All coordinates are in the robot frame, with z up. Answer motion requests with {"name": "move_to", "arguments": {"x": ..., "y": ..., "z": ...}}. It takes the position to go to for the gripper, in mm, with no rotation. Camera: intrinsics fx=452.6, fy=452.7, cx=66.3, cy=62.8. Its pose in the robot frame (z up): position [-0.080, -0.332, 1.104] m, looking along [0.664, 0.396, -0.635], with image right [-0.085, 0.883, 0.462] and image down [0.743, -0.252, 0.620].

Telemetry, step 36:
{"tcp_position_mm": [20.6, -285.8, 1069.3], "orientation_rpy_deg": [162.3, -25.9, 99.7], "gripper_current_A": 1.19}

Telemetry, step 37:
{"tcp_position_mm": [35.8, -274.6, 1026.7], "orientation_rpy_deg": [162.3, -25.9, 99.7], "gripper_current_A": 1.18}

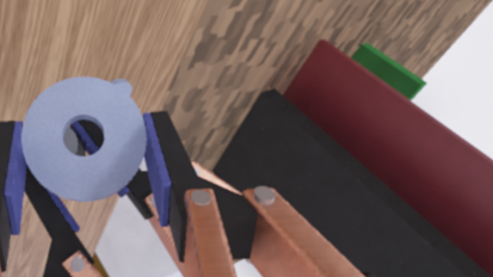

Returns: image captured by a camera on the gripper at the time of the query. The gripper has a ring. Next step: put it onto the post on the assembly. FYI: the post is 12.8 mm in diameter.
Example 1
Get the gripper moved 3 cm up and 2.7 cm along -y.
{"name": "move_to", "arguments": {"x": 35.8, "y": -301.6, "z": 1056.7}}
